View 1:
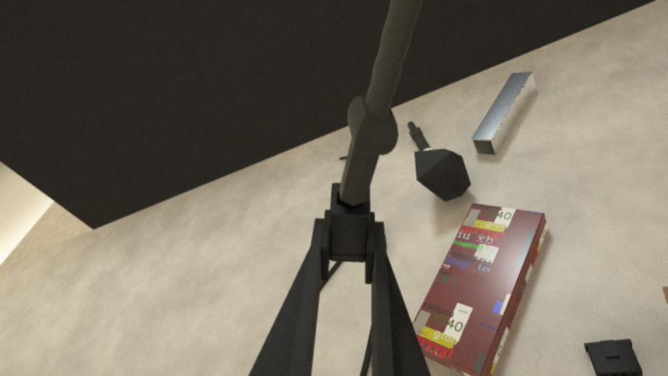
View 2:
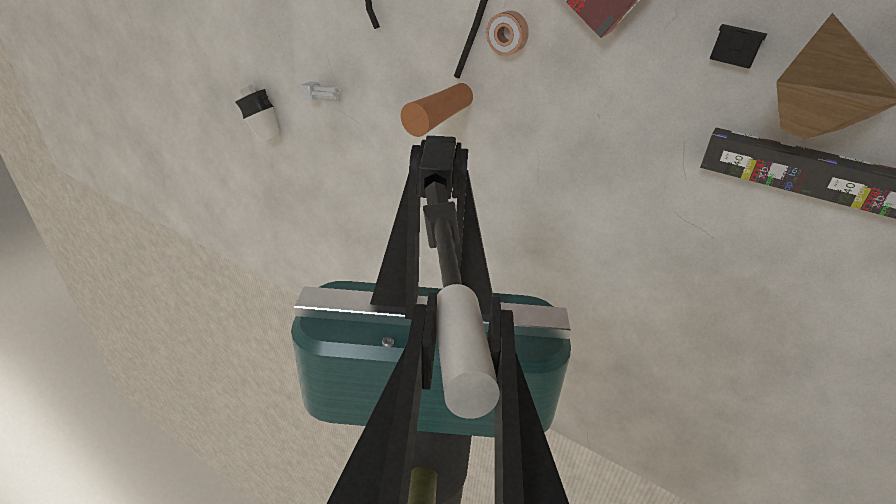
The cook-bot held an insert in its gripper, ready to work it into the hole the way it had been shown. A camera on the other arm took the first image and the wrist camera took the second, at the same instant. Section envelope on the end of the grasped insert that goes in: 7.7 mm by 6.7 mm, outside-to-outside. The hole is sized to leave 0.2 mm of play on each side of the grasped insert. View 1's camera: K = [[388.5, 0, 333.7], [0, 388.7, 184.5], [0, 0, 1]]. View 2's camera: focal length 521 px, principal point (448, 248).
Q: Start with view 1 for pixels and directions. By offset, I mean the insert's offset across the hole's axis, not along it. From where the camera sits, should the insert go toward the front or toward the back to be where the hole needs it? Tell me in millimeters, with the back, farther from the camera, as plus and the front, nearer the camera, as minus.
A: +1.3 mm
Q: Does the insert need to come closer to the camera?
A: No.
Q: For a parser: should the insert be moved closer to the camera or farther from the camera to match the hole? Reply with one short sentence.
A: It should be moved farther from the camera.
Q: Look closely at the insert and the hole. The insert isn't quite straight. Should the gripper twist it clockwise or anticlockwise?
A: clockwise
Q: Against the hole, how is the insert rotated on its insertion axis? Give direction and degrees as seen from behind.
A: Anticlockwise 8°
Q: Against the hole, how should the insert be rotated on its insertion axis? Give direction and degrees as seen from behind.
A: Clockwise 8°
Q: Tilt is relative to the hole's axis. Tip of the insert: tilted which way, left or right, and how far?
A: 9° to the left
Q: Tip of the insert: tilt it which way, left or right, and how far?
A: 9° to the right
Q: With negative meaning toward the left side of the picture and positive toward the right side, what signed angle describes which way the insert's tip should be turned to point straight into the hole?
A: +9°
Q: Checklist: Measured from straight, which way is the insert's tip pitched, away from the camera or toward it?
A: The tip is pitched 8° toward the camera.
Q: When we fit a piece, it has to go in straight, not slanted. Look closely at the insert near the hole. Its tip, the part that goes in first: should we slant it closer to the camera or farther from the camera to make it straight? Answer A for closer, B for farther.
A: B
